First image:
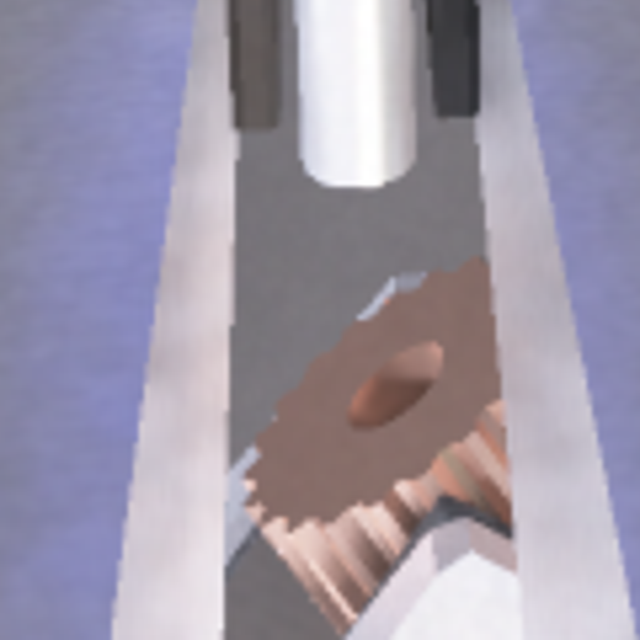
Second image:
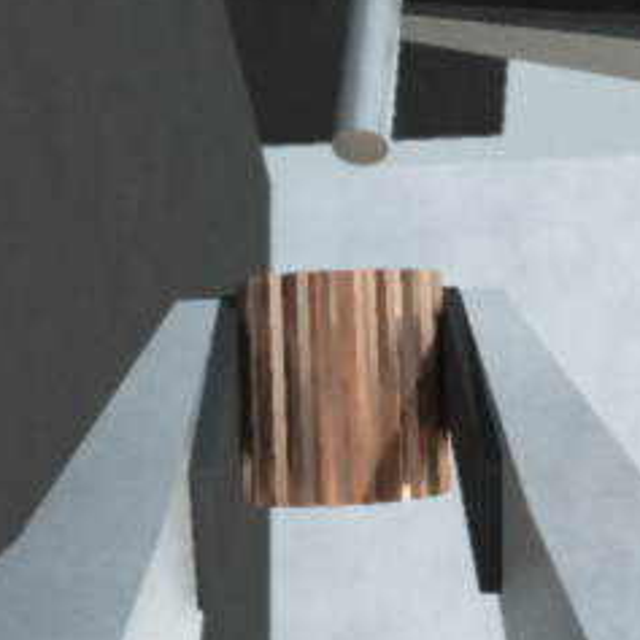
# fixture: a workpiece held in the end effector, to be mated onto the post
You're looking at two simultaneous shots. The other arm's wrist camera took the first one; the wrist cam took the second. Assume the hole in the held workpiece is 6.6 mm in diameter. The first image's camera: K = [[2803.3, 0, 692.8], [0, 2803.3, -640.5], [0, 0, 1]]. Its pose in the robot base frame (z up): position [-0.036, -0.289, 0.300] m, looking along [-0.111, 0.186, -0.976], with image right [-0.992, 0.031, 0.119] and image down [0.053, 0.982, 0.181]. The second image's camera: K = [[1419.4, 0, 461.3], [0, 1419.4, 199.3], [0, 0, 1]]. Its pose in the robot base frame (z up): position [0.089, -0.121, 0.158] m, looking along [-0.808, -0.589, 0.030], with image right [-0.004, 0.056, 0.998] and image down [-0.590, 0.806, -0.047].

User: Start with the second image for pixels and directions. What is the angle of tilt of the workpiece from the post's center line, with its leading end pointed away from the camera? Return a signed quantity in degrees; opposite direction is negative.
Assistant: -31
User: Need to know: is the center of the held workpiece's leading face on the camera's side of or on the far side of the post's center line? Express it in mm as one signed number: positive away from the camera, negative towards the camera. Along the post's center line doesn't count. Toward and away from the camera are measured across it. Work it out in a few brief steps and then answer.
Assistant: The second image: leading end at (339, 276), post at (360, 147)
The first image: leading end at (395, 386), post at (359, 156)
Let g be the gap along the axis, d the offset away from the second image's camera, and s the offset to the right in the second image
s ≈ -0.8 mm
In the second image it looks 13.4 mm out along the axis: 0.77 g + 0.63 d = 13.4
In the first image it looks 1.6 mm across the axis (right is positive): 0.99 d + 0.12 s = 1.6
Solving: g = 16.0 mm, d = 1.7 mm
=> 1.7
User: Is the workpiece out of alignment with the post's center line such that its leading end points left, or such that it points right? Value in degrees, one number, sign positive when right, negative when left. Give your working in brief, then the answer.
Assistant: Leading end at (339, 276)
20 mm back along its center line: (346, 473)
If it were straight, that would be at (320, 451)
The difference has a component of 28.9 px right
At about 10.25 px/mm, that's 28.9 / 10.25 = 2.8 mm
Its rear end leans asin(2.8 / 20) = 8° that way, so its leading end points left
=> -8
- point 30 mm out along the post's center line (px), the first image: (374, 606)
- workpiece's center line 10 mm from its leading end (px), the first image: (488, 513)
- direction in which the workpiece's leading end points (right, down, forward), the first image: [-0.52, -0.82, -0.22]
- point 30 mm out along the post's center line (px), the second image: (335, 388)
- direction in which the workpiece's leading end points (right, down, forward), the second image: [-0.05, -0.99, 0.11]
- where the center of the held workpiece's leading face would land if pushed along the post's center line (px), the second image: (352, 157)
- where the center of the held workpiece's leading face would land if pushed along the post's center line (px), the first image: (388, 144)
